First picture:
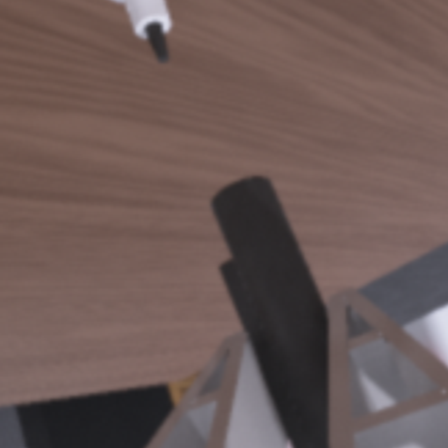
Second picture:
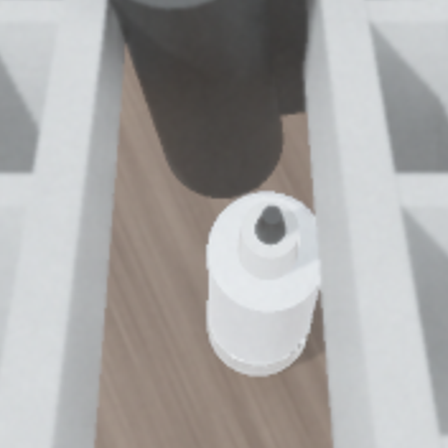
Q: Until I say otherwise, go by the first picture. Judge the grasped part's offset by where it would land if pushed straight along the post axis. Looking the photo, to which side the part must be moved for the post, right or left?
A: Left
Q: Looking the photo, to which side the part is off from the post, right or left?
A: Right
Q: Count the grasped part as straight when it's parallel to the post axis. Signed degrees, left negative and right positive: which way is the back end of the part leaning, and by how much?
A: +3.8°
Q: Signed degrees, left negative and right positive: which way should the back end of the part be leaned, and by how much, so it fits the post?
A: -3.8°
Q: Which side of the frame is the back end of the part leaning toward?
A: Right
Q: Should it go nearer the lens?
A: No
